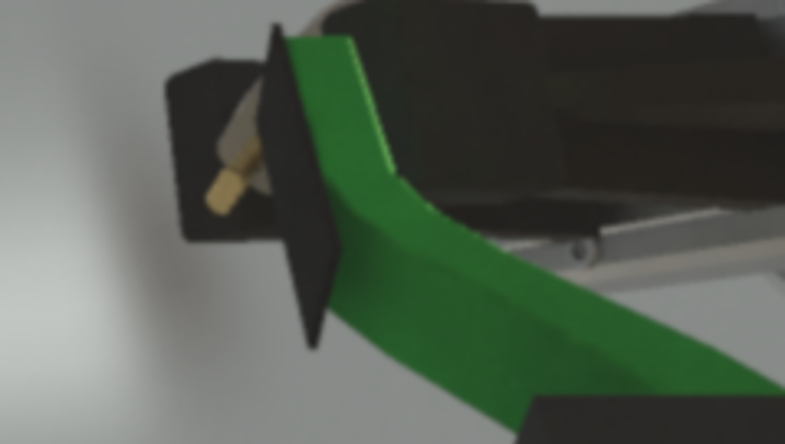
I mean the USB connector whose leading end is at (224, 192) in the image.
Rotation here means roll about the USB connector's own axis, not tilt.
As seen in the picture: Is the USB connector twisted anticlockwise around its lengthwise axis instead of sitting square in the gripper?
yes
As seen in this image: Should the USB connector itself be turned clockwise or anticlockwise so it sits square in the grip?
clockwise
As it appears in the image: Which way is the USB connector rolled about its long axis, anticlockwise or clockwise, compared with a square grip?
anticlockwise
